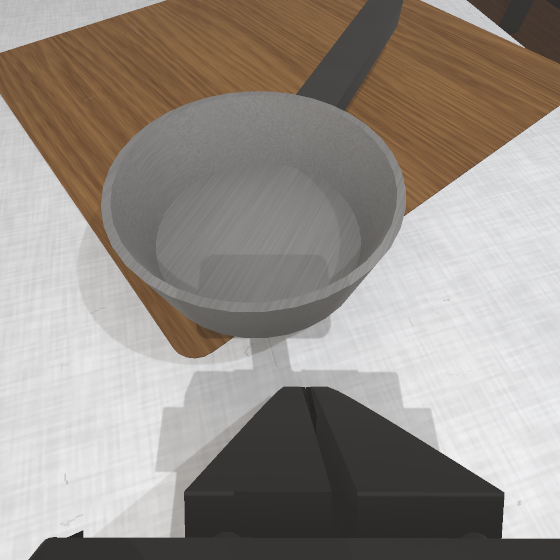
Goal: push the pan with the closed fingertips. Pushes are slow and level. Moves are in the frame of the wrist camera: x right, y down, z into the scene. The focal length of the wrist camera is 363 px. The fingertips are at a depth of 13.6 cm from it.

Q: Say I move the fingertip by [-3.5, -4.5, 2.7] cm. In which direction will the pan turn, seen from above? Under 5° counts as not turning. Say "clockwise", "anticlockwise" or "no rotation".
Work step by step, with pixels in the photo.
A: The push goes from [305, 403] to [224, 282].
In the photo, it goes mostly up.
The center of mass is at [270, 199]. Projected to the push's height, it's at [270, 214].
The push's line passes left of the center of mass.
Pushing up, left of the center of mass, turns it clockwise.
Answer: clockwise

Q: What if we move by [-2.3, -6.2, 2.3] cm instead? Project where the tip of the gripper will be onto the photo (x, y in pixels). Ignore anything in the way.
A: [247, 242]
